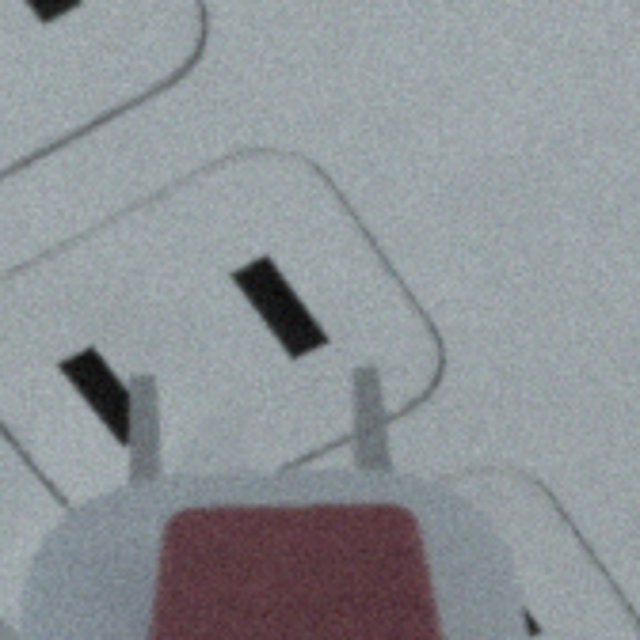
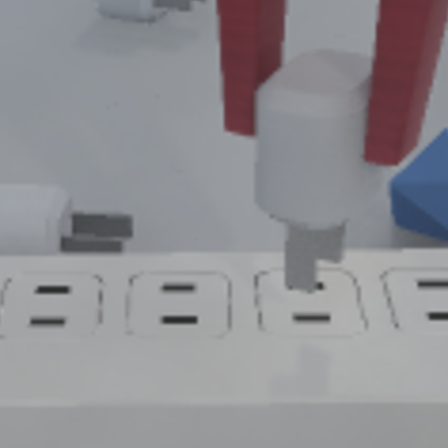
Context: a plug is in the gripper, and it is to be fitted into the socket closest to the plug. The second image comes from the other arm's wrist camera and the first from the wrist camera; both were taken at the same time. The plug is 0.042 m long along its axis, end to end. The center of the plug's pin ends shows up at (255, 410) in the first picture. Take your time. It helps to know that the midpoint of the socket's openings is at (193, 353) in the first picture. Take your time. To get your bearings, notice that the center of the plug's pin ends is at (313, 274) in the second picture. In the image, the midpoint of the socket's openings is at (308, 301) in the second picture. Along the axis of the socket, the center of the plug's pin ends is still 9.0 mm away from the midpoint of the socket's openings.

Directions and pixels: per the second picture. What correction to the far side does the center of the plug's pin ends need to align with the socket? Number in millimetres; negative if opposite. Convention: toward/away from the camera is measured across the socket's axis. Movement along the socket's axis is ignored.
4
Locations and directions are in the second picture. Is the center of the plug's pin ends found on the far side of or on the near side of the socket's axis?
near side
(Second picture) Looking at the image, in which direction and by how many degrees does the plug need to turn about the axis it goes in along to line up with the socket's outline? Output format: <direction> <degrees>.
counterclockwise 30
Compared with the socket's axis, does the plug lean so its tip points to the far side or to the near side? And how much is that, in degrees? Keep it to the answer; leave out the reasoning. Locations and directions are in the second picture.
far side, 1°
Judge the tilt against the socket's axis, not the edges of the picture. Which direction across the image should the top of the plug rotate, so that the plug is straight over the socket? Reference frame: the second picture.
Right
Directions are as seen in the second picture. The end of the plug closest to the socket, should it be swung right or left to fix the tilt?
It should be swung left.
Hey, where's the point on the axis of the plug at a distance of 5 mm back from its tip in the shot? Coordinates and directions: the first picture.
(258, 464)
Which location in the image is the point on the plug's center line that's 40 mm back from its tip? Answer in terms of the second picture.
(324, 80)
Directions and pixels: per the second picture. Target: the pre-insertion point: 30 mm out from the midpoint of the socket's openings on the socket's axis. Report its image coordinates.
(320, 168)
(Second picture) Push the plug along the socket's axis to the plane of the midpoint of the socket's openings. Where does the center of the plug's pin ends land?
(310, 312)
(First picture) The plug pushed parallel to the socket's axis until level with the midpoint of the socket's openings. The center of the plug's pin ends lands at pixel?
(253, 323)
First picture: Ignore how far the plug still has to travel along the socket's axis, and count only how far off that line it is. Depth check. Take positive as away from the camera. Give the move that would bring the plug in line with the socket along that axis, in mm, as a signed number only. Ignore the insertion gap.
+2
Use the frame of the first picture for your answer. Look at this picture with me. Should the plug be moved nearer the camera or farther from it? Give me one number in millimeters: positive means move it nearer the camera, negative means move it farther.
-2 mm
